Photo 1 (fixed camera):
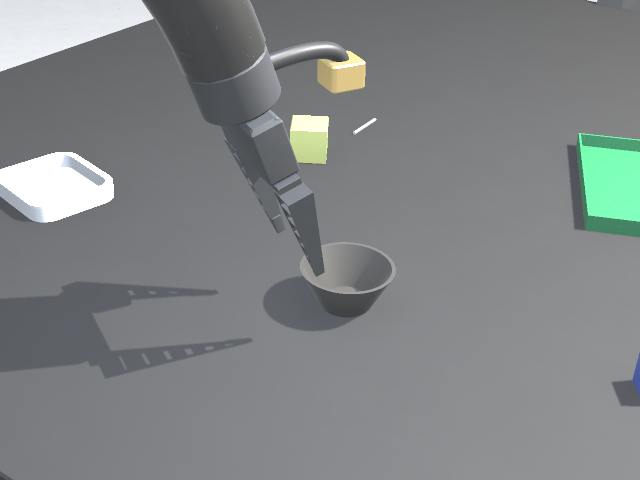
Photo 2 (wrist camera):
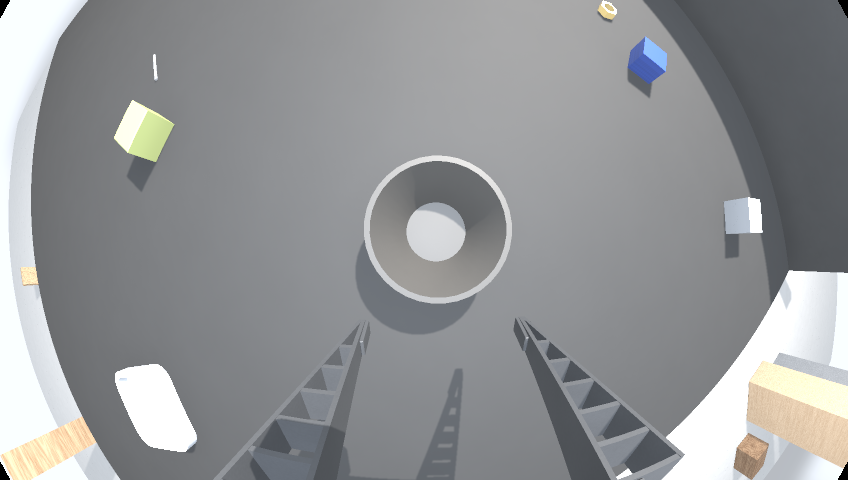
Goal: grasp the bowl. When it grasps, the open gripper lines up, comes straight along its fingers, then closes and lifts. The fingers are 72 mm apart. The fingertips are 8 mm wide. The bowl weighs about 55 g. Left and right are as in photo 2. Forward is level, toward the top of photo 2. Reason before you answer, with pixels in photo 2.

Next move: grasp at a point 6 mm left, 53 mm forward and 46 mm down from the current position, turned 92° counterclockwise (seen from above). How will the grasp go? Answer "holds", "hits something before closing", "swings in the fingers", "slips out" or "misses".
Open fingertips: (426, 170) and (431, 282)
Their height above the table: 23 mm
Way in: a finger hits the bowl at (443, 160).
Answer: hits something before closing
